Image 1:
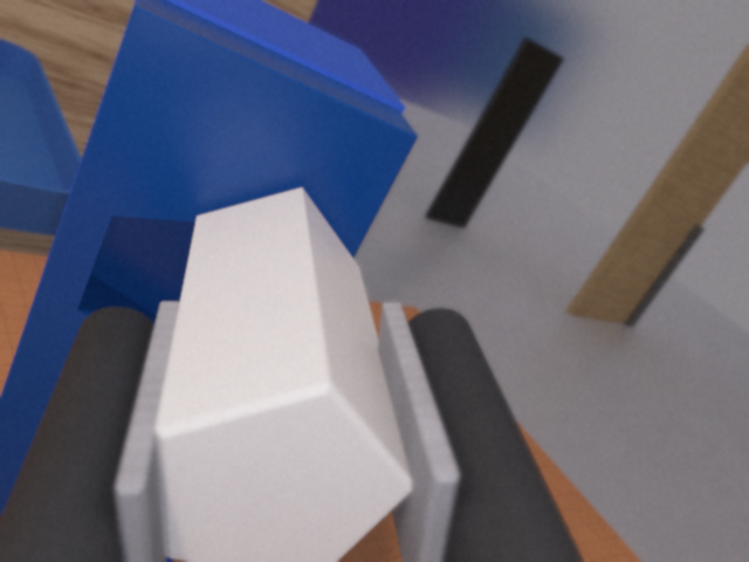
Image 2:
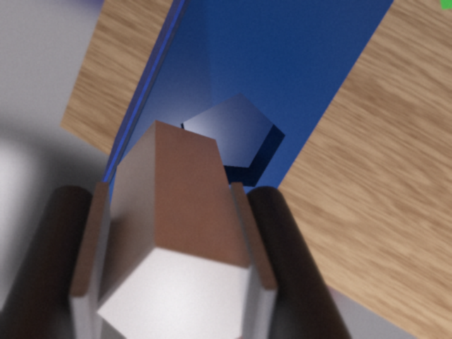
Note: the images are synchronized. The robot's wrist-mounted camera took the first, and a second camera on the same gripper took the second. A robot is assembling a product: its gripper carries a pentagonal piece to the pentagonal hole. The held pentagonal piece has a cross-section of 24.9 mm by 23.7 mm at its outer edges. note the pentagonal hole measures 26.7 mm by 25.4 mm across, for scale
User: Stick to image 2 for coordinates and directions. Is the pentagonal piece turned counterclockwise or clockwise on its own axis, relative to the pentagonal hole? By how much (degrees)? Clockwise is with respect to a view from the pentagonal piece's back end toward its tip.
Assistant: counterclockwise, 22 degrees
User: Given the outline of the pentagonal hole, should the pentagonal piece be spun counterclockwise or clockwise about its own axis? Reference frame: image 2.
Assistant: clockwise
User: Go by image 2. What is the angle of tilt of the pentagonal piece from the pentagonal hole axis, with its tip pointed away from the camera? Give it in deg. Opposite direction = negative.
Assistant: -1
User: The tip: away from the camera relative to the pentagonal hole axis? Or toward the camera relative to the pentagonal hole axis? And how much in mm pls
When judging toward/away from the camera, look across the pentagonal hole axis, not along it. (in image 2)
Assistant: away, 3 mm
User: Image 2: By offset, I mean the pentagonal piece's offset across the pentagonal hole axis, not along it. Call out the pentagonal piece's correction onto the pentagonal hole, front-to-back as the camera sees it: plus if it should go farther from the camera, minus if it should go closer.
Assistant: -3 mm
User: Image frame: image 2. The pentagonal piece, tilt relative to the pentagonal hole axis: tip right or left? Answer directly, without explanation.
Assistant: left
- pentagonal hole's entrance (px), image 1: (170, 288)
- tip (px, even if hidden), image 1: (271, 263)
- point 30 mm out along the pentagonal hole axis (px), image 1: (152, 416)
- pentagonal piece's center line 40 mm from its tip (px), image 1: (277, 442)
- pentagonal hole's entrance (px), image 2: (231, 145)
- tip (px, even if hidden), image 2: (171, 165)
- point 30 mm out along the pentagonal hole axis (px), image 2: (248, 210)
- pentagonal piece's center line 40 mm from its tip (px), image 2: (177, 274)
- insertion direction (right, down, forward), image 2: [-0.10, -0.46, 0.88]
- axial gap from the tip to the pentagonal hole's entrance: 2 mm
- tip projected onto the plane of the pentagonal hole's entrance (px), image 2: (171, 162)
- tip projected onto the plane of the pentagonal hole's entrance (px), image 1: (271, 258)
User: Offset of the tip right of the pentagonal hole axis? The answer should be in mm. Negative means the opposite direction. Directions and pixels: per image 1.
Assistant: 15
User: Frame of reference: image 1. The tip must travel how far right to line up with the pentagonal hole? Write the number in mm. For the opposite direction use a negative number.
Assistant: -15
